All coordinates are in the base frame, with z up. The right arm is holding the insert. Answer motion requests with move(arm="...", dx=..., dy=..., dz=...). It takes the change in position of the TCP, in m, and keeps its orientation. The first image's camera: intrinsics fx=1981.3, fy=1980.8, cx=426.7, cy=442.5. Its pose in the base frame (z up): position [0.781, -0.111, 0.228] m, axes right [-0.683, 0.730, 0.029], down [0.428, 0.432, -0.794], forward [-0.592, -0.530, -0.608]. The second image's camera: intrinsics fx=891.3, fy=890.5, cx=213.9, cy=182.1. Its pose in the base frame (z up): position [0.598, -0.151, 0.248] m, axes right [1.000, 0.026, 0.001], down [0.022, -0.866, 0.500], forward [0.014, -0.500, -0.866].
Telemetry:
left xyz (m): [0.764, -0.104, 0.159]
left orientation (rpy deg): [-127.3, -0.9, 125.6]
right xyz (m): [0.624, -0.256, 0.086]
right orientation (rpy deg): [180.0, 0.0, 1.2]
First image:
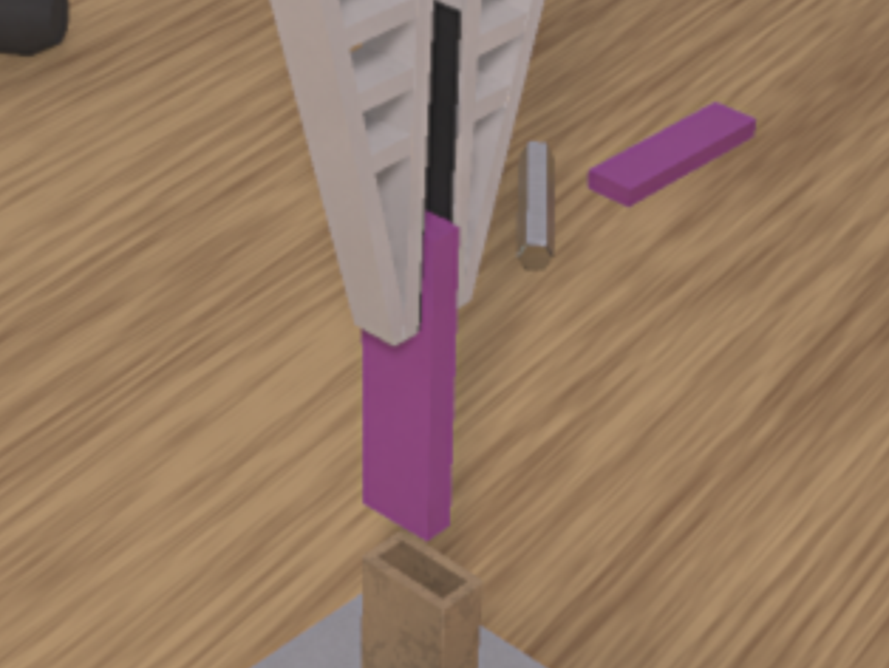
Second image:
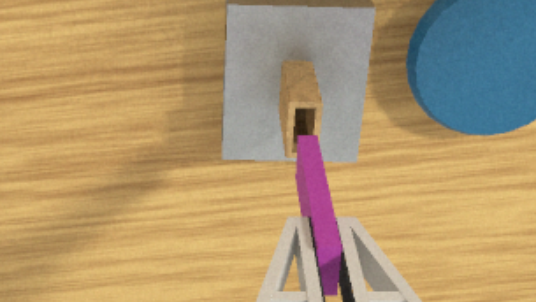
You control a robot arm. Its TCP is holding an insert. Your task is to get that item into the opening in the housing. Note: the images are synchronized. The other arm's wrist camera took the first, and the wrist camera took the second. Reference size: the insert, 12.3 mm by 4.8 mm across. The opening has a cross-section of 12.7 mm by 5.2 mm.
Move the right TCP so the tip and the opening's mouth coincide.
move(arm="right", dx=0.000, dy=0.003, dz=-0.008)
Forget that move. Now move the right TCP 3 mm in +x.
move(arm="right", dx=0.003, dy=0.000, dz=0.000)
